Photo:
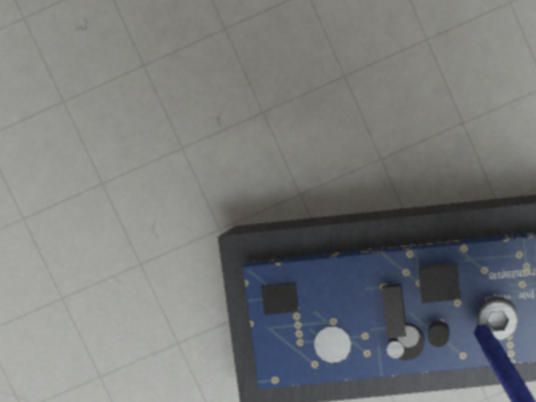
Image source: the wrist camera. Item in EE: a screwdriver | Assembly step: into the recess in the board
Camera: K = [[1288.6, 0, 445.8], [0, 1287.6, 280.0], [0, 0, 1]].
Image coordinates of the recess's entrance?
(497, 321)
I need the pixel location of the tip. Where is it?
(482, 331)
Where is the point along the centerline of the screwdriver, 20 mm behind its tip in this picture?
(499, 360)
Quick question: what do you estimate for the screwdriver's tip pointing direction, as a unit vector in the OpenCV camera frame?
[-0.13, -0.23, 0.96]
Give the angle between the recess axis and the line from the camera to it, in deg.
11
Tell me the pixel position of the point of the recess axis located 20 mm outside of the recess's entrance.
(499, 340)
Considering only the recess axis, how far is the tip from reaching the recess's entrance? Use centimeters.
Hard to tell from nearly end-on: roughly 0.00 to 1.00 cm. A look from the side would settle it.
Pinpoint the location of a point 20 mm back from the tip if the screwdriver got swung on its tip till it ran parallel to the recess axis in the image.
(483, 352)
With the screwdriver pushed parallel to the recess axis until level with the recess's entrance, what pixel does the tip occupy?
(482, 328)
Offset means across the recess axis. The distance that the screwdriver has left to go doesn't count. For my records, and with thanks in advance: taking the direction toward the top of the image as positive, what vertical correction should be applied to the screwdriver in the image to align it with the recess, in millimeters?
+1.5 mm
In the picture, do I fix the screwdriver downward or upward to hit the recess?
Fix it upward in the picture.
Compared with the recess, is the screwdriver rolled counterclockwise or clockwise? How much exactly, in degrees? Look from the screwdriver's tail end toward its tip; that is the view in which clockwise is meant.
0°
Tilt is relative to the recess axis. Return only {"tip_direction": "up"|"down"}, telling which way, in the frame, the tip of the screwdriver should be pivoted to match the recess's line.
{"tip_direction": "down"}
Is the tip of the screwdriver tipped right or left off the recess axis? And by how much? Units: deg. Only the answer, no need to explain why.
9° left
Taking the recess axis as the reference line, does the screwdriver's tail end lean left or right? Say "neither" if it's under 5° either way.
right
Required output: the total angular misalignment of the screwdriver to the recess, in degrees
10
